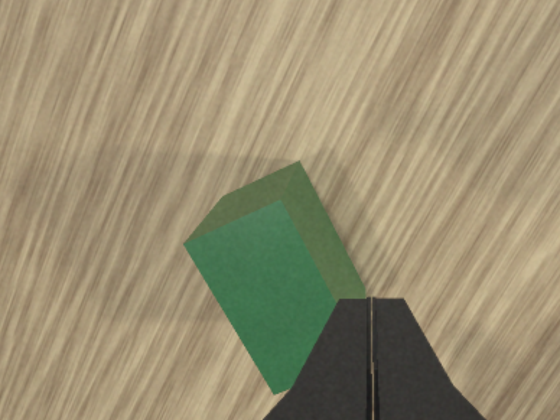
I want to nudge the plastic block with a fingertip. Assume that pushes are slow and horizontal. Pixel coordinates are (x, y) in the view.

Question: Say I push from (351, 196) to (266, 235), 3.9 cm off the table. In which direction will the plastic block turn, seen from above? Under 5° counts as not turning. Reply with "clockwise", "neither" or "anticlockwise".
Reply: anticlockwise
